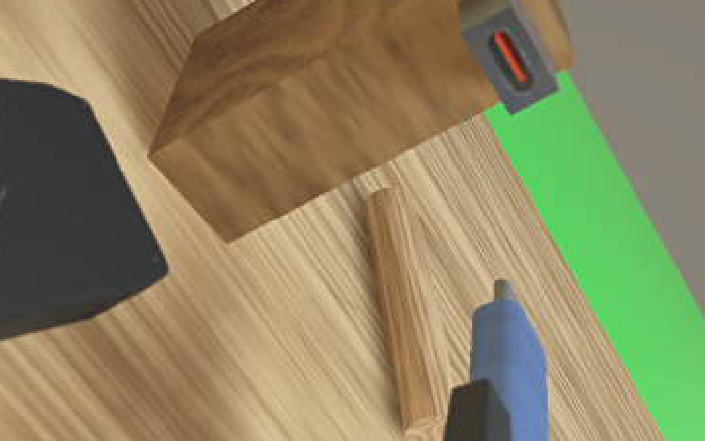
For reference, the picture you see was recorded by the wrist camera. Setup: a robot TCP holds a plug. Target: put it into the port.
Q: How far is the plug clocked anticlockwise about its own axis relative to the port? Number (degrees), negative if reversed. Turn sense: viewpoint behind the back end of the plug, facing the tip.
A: -6
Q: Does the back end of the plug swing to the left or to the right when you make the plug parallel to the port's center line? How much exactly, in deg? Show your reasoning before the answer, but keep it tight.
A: Tip at (510, 300)
20 mm back along its center line: (509, 408)
If it were straight, that would be at (519, 403)
The difference has a component of 10.5 px to the left
At about 8.23 px/mm, that's 10.5 / 8.23 = 1.3 mm
Its back end leans asin(1.3 / 20) = 4° that way, so its tip points to the right
Answer: 4 degrees right
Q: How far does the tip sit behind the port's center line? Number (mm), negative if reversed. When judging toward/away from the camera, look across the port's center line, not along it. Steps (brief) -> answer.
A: Tip at (510, 300), port at (510, 62)
Gap along the axis ≈ 11.1 mm
Pushed straight in, it lands at (505, 251)
Its miss has a component of 186.6 px away from the viewer
Scale that way ≈ 6.43 px/mm
Offset = 186.6 / 6.43 = 29.0 mm
Answer: 29.0
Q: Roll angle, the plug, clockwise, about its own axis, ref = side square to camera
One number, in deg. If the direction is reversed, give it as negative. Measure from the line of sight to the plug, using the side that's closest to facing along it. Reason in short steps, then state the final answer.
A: Across its tip, its midline runs from (501, 302) to (518, 297)
Square to the camera, that would run from (501, 300) to (519, 300)
So it's rolled about 23° anticlockwise
Answer: -23
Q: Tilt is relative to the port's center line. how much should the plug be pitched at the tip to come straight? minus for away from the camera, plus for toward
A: -2°
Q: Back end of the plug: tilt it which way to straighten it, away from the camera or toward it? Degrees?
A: Toward the camera, 2°
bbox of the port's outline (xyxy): [487, 32, 533, 91]
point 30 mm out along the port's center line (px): (527, 194)
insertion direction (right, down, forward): [-0.07, -0.66, 0.75]
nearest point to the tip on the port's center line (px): (516, 105)
